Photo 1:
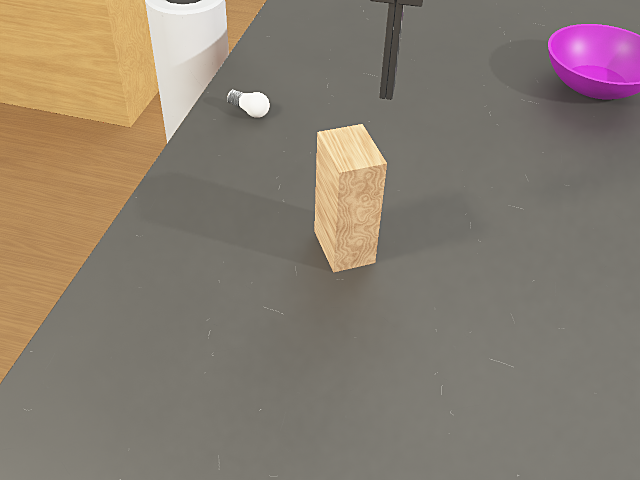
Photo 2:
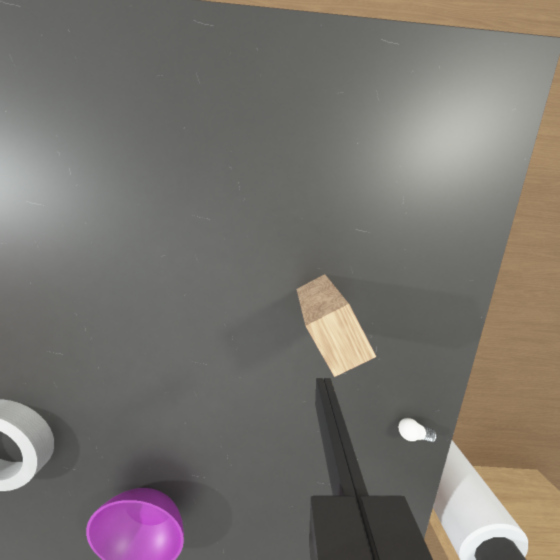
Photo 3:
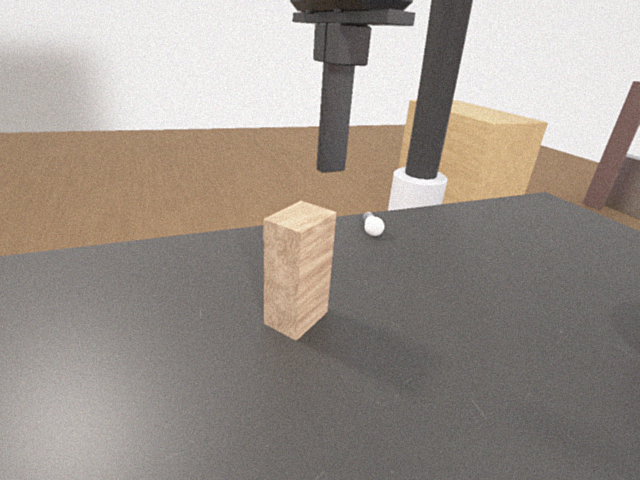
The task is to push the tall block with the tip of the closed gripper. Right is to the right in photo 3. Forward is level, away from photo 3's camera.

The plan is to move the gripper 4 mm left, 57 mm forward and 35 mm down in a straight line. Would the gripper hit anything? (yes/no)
no
